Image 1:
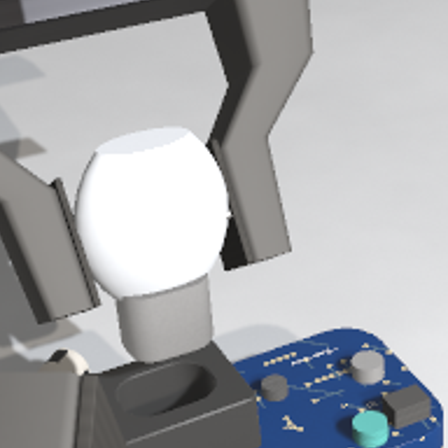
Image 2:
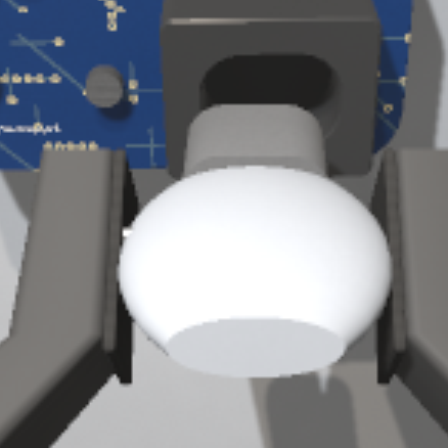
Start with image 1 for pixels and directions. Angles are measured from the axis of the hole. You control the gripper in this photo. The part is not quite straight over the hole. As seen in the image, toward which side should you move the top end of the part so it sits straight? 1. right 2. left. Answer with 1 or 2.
2
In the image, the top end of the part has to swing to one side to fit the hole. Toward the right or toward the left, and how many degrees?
Toward the left, 2°
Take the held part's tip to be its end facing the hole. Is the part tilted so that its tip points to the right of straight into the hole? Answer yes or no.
no
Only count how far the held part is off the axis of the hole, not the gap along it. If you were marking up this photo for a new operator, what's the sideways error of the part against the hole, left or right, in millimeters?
Right, 2.2 mm
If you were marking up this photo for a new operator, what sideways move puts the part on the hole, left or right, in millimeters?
Left, 2.2 mm
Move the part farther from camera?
No
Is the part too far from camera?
Yes
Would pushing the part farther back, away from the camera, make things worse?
Yes
